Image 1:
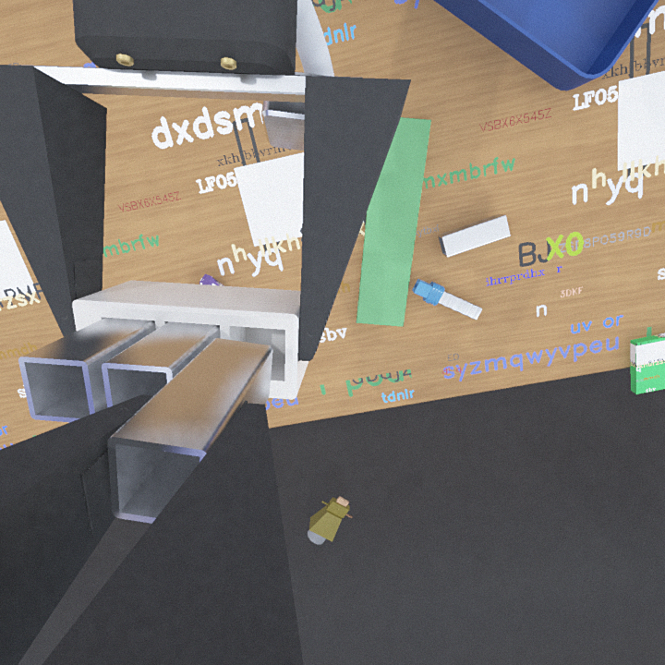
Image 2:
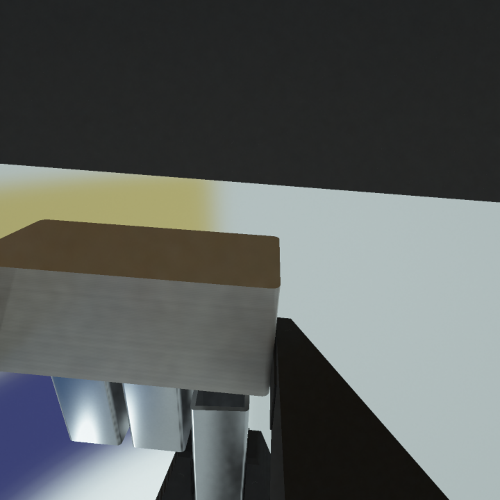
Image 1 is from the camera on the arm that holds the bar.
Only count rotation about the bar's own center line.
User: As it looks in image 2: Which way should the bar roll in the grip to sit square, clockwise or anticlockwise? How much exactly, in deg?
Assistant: clockwise, 4.4°
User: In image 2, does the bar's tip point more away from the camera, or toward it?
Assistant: toward
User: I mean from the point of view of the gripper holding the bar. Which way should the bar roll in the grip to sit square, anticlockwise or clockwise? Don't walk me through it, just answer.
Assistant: anticlockwise
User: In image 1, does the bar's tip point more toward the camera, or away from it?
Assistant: away
